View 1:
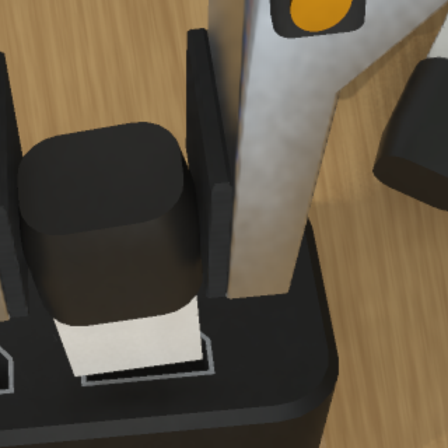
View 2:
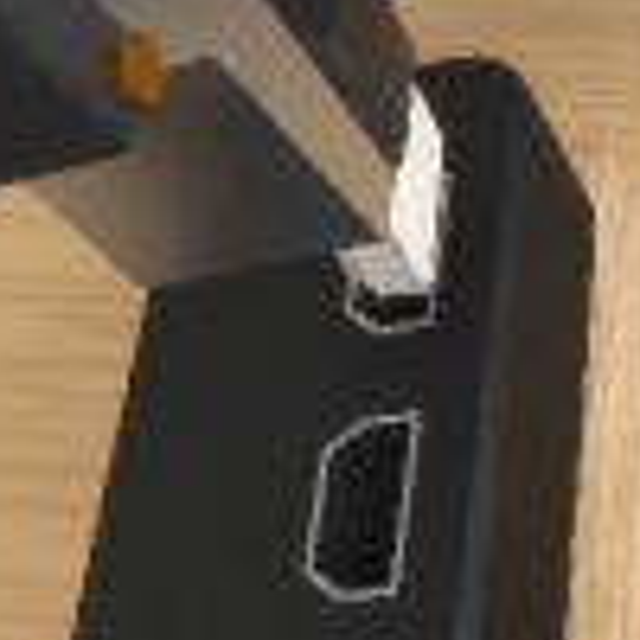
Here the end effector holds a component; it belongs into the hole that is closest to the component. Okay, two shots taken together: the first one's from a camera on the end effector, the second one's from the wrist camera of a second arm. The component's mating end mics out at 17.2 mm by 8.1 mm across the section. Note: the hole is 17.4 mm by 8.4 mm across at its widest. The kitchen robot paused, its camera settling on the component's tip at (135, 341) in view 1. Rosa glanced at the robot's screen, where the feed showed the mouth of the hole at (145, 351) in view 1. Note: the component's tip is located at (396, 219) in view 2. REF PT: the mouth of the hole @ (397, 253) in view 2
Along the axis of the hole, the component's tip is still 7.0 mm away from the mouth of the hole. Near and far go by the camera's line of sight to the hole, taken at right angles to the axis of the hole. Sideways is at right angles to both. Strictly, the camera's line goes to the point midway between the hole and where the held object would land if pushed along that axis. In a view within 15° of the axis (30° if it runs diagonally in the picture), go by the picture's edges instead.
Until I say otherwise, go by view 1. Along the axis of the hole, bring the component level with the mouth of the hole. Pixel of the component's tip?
(137, 371)

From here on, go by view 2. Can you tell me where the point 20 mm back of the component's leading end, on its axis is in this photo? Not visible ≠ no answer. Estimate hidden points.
(328, 99)

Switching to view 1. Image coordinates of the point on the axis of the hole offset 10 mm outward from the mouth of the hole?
(143, 308)

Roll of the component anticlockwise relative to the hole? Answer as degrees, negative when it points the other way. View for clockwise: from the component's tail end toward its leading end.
0

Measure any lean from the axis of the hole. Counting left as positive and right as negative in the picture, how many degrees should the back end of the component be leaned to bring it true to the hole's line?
-4°

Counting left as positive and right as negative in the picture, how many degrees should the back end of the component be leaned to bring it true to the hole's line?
-4°

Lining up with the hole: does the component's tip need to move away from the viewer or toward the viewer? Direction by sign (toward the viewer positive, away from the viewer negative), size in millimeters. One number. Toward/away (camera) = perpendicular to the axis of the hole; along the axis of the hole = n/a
-3.2

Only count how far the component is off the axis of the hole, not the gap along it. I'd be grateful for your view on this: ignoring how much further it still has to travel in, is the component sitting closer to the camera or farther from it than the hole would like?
closer

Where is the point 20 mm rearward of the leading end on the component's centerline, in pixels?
(117, 259)

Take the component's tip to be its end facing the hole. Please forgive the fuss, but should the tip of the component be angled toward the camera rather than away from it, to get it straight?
Yes

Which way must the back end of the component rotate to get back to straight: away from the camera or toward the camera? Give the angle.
Away from the camera, 7°

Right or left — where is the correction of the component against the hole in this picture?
Right

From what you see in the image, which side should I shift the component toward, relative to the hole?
The right

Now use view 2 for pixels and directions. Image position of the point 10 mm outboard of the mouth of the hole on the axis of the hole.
(355, 195)

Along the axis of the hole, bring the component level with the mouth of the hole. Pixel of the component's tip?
(424, 260)
